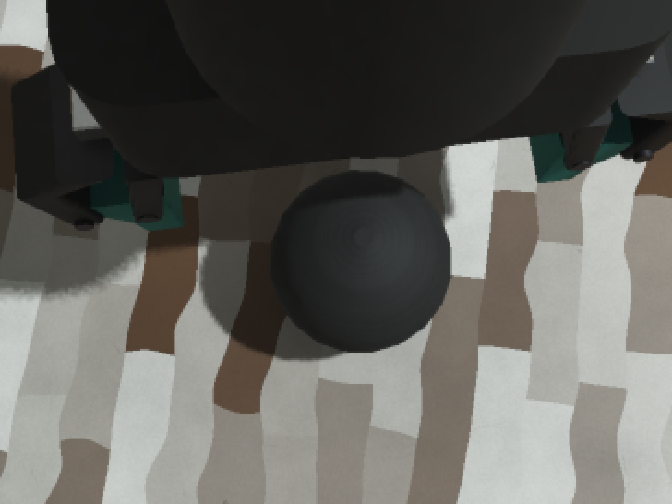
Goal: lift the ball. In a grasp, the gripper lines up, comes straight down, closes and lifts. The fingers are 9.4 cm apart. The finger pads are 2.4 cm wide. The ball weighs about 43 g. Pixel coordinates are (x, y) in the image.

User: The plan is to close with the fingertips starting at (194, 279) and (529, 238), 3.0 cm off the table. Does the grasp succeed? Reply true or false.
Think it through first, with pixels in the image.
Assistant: Way in: clear.
The fingers overlap it by 2.1 cm from their tips.
Width at the pads: 5.0 cm
Once gripped, the pads press on it about 10° from head-on.
Weight: about 43 g
Center of mass: (360, 262), 0.1 cm horizontally from the middle of where it's gripped
The pads can hold that.
Answer: true
